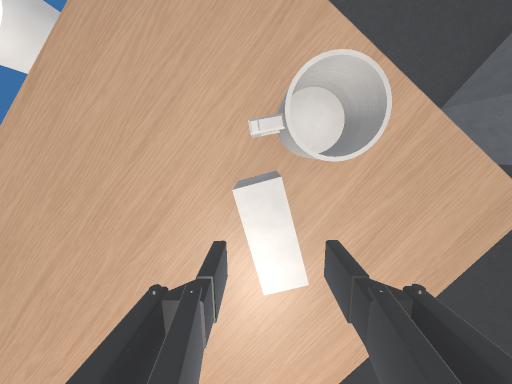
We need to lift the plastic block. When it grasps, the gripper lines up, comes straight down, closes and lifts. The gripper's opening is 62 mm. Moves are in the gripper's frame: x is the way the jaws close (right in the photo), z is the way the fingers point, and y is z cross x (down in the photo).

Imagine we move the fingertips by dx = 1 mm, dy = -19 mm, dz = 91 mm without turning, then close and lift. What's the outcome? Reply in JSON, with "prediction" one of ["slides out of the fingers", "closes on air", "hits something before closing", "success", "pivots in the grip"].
{"prediction": "hits something before closing"}
